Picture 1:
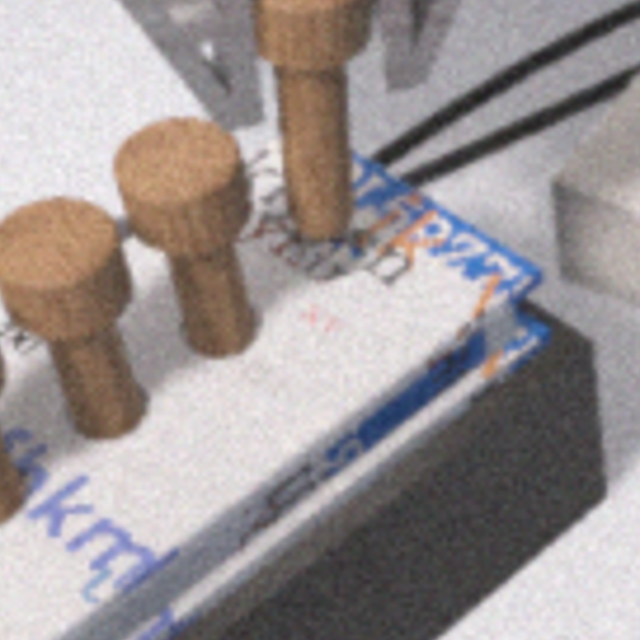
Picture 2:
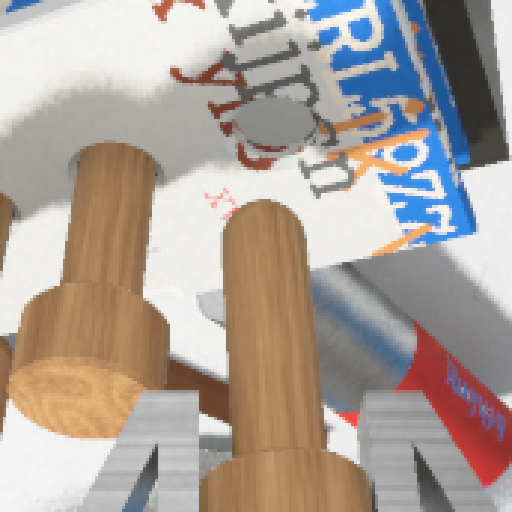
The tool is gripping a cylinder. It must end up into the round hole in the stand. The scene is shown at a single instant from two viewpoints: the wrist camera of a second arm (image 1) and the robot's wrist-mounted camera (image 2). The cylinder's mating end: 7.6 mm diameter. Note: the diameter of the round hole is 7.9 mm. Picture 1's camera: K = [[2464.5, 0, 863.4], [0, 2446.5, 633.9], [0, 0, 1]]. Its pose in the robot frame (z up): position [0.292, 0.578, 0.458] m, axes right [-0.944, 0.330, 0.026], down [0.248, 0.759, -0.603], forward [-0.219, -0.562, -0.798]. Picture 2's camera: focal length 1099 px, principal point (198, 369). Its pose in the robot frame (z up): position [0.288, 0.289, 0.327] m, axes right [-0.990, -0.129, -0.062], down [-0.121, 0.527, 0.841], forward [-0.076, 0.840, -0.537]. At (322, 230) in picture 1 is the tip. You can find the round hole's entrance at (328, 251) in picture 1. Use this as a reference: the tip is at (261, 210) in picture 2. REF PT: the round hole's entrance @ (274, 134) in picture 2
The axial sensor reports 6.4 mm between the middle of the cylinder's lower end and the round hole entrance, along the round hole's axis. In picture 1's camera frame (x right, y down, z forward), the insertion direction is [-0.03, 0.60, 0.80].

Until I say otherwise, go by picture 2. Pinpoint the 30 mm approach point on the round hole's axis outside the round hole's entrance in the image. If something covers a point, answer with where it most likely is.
(265, 415)
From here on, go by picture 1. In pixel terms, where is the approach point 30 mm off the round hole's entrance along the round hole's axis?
(287, 48)
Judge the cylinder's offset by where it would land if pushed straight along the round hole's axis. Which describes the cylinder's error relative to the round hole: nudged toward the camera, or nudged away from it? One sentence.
It's nudged toward the camera.
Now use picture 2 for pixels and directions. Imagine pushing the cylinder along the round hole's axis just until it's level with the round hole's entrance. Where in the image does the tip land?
(263, 158)
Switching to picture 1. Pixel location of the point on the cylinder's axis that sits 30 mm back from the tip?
(306, 16)
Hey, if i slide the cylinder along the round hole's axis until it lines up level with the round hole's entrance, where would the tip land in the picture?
(330, 271)
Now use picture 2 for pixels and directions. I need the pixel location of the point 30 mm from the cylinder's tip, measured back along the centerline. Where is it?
(284, 510)
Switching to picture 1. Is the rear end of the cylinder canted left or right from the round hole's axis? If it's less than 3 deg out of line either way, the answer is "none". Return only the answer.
right
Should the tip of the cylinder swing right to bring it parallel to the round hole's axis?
yes
